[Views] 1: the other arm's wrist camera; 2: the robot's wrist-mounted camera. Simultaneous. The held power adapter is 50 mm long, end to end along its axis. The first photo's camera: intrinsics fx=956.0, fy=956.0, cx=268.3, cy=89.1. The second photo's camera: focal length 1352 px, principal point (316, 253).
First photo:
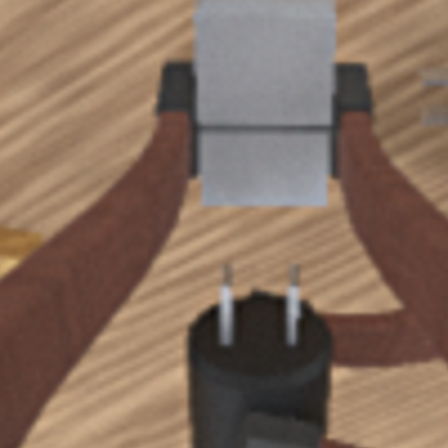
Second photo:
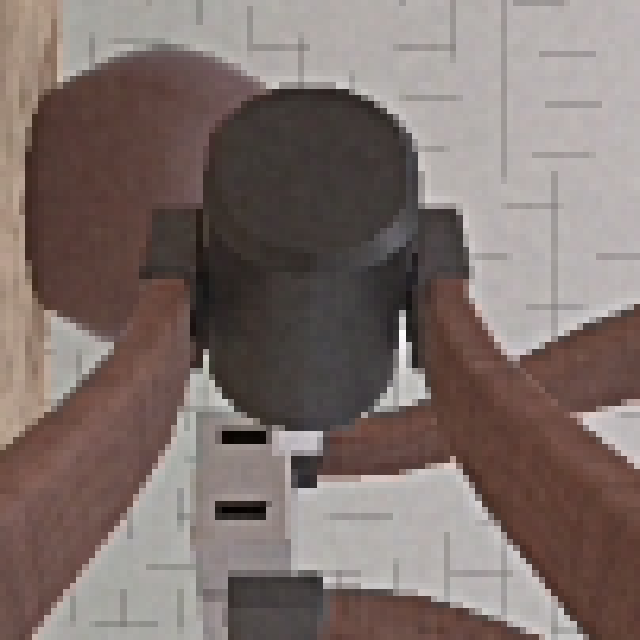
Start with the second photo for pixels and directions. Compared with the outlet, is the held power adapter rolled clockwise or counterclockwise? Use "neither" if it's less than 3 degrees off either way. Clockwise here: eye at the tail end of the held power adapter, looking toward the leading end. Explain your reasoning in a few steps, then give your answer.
Across its leading end, its midline runs from (274, 409) to (319, 410)
Matched to the outlet, that would run from (274, 409) to (319, 410)
So it's rolled about 0°
Final answer: neither

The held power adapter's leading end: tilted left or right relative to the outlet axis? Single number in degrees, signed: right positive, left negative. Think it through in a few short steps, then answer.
Leading end at (296, 409)
50 mm back along its center line: (313, 165)
If it were straight, that would be at (293, 165)
The difference has a component of 19.7 px right
At about 8.9 px/mm, that's 19.7 / 8.9 = 2.2 mm
Its tail end leans asin(2.2 / 50) = 3° that way, so its leading end points left
Final answer: -3

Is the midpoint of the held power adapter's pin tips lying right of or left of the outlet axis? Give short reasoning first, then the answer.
Leading end at (296, 409), outlet at (242, 472)
Gap along the axis ≈ 15.9 mm
Pushed straight in, it lands at (297, 467)
Its miss has a component of 54.8 px right
Scale that way ≈ 6.69 px/mm
Offset = 54.8 / 6.69 = 8.2 mm
Final answer: Right
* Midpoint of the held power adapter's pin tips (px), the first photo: (259, 274)
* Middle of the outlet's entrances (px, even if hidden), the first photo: (264, 181)
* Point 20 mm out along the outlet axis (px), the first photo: (263, 259)
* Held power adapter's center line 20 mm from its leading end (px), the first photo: (259, 348)
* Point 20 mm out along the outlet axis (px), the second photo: (237, 398)
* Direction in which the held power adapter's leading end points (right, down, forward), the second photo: [-0.05, 0.64, 0.77]
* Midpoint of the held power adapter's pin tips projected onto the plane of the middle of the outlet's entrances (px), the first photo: (260, 210)
